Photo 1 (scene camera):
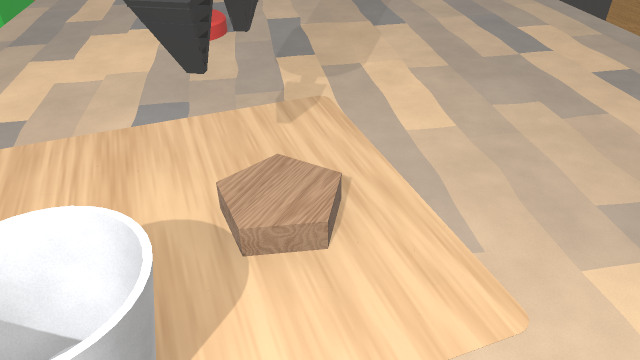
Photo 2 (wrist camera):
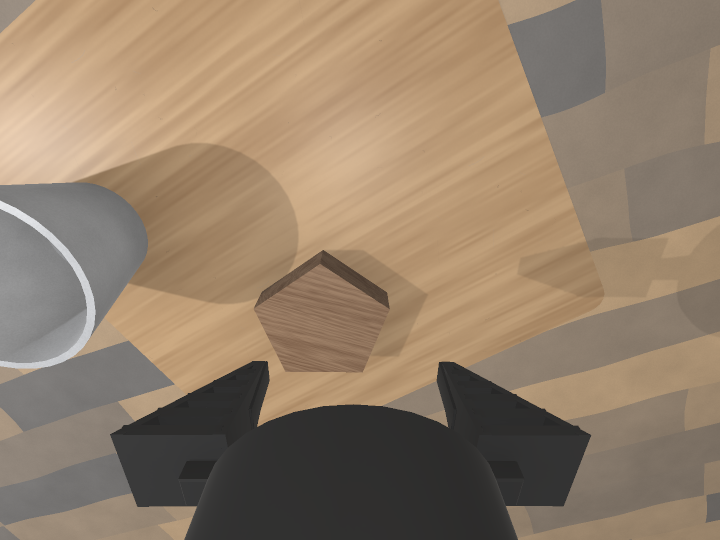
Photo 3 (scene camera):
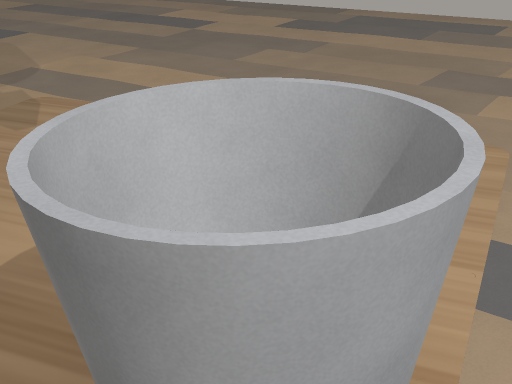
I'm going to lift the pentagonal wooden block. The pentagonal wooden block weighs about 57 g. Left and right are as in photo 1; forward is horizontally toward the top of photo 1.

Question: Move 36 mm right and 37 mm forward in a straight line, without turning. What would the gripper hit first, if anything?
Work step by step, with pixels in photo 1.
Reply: Path of the gripper's tip: [221, 48] to [287, 28]
Height above the table: 103 mm to 103 mm
Nothing is in the way.
Answer: Nothing
